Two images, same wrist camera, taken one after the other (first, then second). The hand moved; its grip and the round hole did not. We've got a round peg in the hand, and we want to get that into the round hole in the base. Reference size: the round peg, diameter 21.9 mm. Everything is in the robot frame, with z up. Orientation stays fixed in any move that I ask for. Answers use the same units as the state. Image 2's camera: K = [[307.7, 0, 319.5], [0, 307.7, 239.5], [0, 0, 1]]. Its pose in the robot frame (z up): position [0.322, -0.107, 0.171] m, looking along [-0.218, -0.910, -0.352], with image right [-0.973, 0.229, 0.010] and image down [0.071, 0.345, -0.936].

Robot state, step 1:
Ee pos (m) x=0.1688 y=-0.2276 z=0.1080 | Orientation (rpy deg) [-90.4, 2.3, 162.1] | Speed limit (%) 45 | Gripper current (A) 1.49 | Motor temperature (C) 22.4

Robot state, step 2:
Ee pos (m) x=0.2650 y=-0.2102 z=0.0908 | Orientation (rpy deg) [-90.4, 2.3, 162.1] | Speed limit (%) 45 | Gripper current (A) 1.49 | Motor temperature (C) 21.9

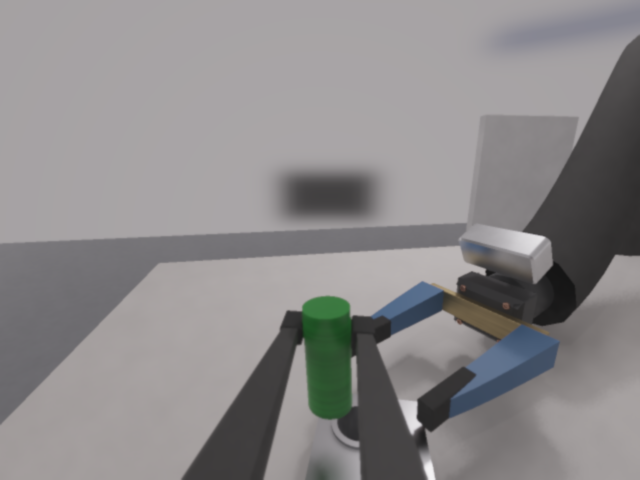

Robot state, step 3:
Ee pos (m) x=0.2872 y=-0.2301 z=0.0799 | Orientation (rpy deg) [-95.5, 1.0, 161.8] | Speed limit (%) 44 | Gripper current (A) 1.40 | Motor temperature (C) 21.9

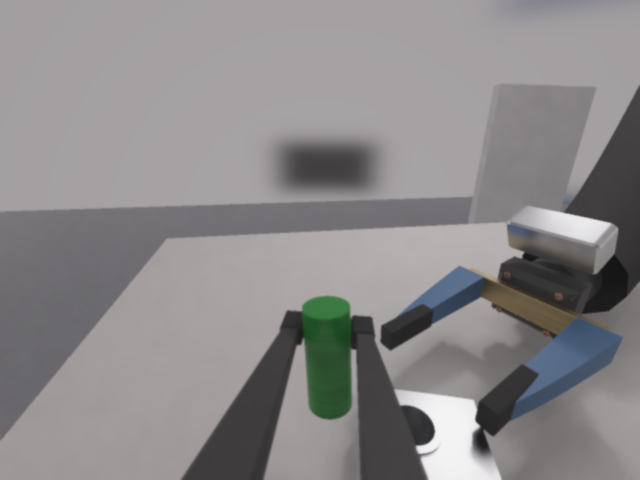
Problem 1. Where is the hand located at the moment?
x=0.2872 y=-0.2301 z=0.0799
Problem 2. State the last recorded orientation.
[-95.5, 1.0, 161.8]
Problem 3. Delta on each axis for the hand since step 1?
x=0.1184 y=-0.0025 z=-0.0281
